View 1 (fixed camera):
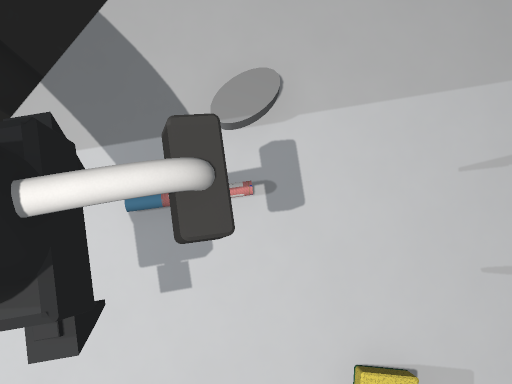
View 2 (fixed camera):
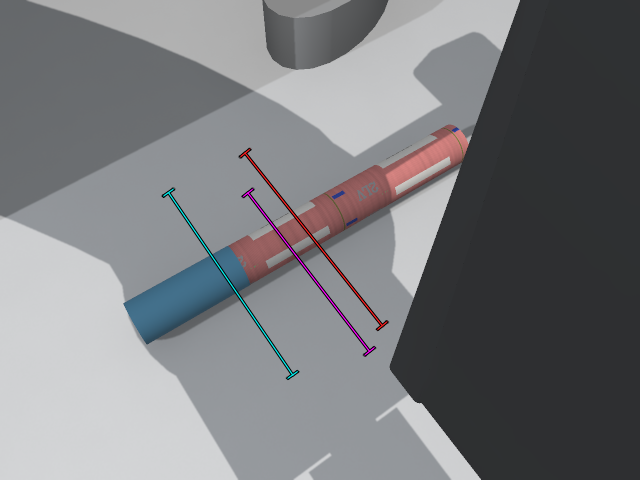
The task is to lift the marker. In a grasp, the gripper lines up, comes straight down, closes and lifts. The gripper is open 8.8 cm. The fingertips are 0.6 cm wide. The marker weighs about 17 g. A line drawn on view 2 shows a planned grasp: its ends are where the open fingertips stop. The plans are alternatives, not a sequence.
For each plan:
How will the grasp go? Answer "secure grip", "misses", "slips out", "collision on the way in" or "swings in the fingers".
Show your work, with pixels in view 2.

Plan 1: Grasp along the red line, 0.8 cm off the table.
Open fingertips: (245, 153) and (382, 325)
Way in: clear.
The fingers overlap it by 0.8 cm from their tips.
Width at the pads: 1.5 cm
Once gripped, the pads press on it about 5° from head-on.
Weight: about 17 g
Center of mass: (308, 226), 0.1 cm horizontally from the middle of where it's gripped
The pads can hold that.
Answer: secure grip

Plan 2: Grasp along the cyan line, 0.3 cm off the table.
Open fingertips: (168, 192) and (292, 374)
Way in: clear.
The fingers overlap it by 1.4 cm from their tips.
Width at the pads: 1.6 cm
Once gripped, the pads press on it head-on.
Weight: about 17 g
Center of mass: (308, 226), 3.5 cm horizontally from the middle of where it's gripped
The pads can hold that.
Answer: secure grip
